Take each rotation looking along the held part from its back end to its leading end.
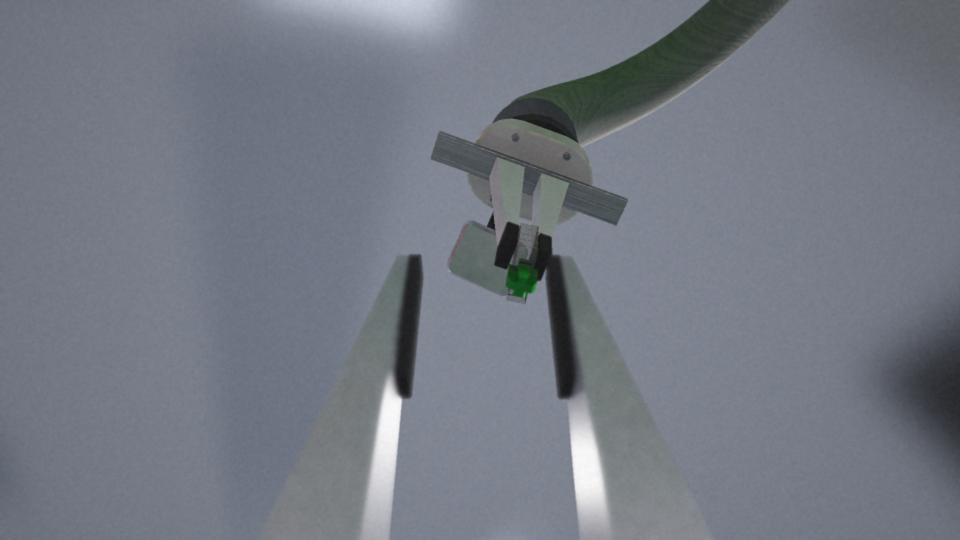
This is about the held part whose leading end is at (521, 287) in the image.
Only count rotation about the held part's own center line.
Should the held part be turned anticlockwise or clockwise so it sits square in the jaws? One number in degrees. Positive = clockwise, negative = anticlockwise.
-9
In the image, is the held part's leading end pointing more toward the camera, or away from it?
toward
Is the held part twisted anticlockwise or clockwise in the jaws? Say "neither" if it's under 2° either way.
clockwise
